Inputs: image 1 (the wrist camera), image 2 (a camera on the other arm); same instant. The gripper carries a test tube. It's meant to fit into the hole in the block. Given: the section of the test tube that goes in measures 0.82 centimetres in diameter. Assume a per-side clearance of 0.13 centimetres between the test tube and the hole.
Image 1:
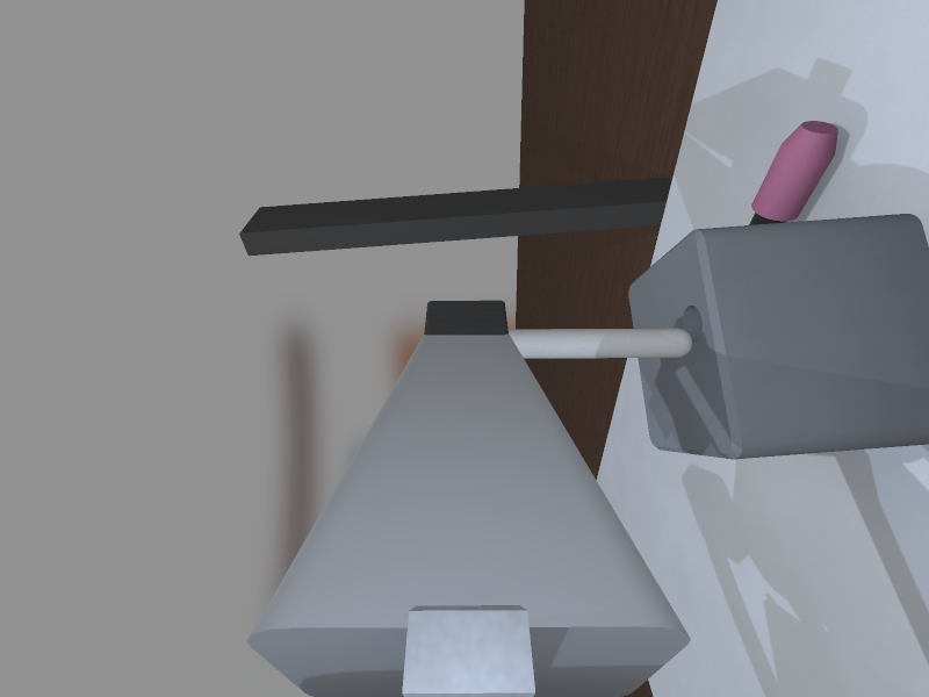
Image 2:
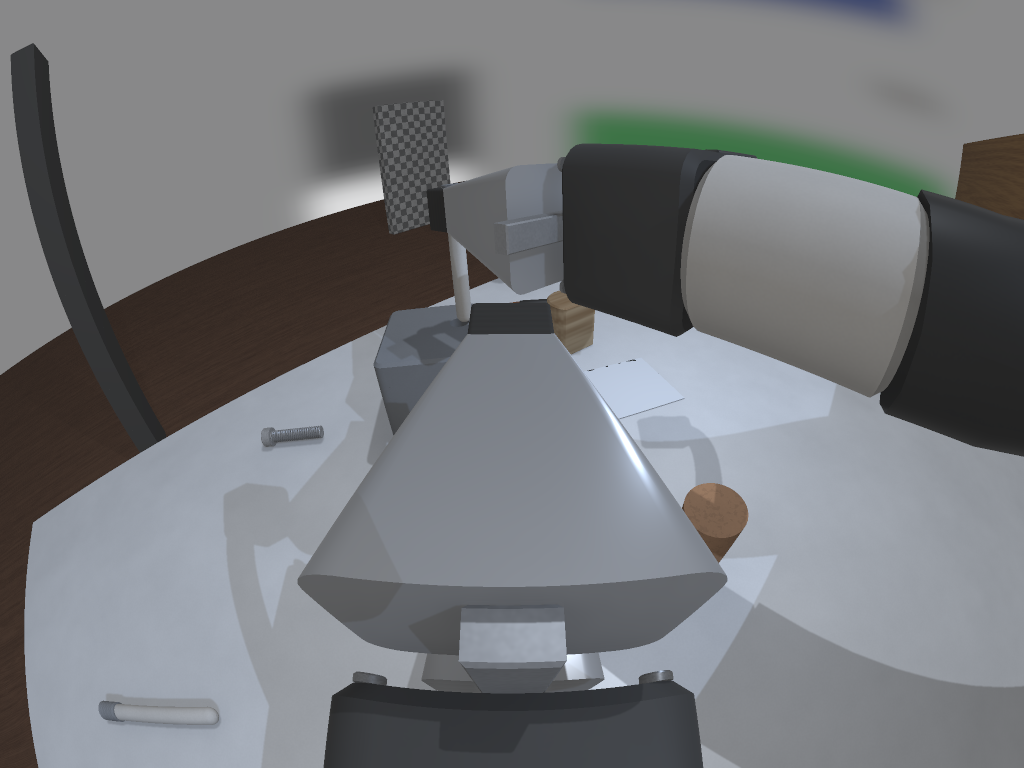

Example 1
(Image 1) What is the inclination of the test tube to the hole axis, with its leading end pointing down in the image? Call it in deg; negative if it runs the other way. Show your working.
Leading end at (690, 342)
30 mm back along its center line: (582, 343)
If it were straight, that would be at (583, 350)
The difference has a component of 7.4 px up in the image
At about 3.59 px/mm, that's 7.4 / 3.59 = 2.1 mm
Its back end leans asin(2.1 / 30) = 4° that way, so its leading end points down in the image
Final answer: 4
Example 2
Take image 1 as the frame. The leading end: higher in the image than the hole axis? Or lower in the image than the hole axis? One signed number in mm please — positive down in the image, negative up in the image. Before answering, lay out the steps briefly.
Leading end at (690, 342), hole at (692, 323)
Gap along the axis ≈ 3.3 mm
Pushed straight in, it lands at (702, 341)
Its miss has a component of 18.7 px down in the image
Scale that way ≈ 3.52 px/mm
Offset = 18.7 / 3.52 = 5.3 mm
Final answer: 5.3
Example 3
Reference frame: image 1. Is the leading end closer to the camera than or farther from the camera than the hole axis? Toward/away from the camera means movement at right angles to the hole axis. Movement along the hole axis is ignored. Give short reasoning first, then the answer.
Image 1: leading end at (690, 342), hole at (692, 323)
Image 2: leading end at (465, 321), hole at (459, 322)
Let g be the gap along the axis, d the offset away from image 1's camera, and s the offset downward in image 1
s ≈ 5.3 mm
In image 1 it looks 0.7 mm out along the axis: 0.88 g + 0.47 d - 0.01 s = 0.7
In image 2 it looks 3.1 mm across the axis (right is positive): -0.97 d - 0.24 s = 3.1
Solving: g = 3.3 mm, d = -4.5 mm
Final answer: closer
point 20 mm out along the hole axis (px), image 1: (623, 329)
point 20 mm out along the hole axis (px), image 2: (455, 289)
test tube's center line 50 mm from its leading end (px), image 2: (455, 230)
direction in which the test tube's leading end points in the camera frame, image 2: [0.05, 0.85, 0.52]
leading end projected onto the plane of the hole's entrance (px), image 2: (465, 326)
